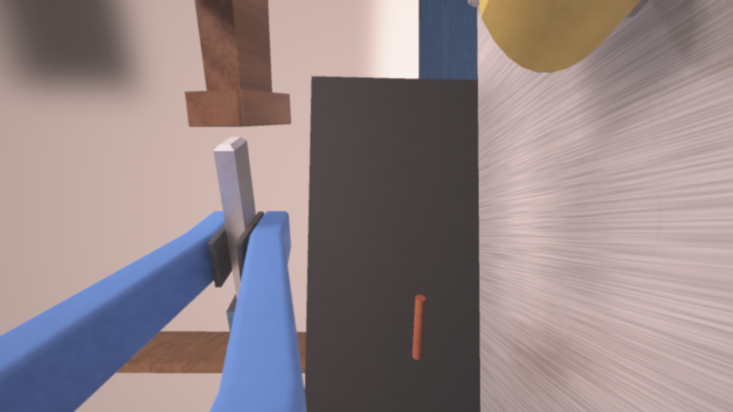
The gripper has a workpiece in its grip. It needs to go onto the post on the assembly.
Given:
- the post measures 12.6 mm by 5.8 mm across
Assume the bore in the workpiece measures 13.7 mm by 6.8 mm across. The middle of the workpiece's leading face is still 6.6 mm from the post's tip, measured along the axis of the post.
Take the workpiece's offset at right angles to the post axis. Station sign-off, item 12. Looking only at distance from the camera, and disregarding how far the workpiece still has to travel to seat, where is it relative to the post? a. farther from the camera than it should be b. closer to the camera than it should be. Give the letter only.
b
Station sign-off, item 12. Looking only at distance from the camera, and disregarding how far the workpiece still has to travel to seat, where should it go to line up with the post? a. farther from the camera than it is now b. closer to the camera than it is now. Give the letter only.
a
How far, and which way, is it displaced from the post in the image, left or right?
4 mm right
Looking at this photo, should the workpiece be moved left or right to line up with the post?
It should be moved left.
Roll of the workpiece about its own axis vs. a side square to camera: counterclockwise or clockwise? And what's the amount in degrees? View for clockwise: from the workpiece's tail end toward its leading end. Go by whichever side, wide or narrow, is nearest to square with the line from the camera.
Clockwise, 36°
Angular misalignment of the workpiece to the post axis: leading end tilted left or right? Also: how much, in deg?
Left, 2°
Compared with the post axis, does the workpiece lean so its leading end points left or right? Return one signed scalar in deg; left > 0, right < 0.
+2
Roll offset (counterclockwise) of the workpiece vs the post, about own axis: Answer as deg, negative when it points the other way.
-18
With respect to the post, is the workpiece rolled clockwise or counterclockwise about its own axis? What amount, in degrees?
Clockwise, 18°
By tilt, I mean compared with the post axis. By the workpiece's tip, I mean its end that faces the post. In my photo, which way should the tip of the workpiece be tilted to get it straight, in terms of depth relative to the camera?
Away from the camera
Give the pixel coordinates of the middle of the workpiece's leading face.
[244, 125]
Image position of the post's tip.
[230, 140]
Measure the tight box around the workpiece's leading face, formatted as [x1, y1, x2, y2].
[186, 124, 293, 127]
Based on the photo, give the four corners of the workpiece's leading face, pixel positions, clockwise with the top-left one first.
[186, 127], [244, 124], [293, 124], [243, 126]
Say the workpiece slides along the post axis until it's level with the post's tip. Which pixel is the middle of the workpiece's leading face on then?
[247, 150]
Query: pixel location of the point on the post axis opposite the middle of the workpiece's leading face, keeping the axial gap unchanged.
[227, 117]
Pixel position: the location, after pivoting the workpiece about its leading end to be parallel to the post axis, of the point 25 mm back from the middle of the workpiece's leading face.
[230, 18]
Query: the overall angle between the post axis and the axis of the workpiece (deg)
9°
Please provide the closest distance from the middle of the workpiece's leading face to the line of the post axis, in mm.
14 mm
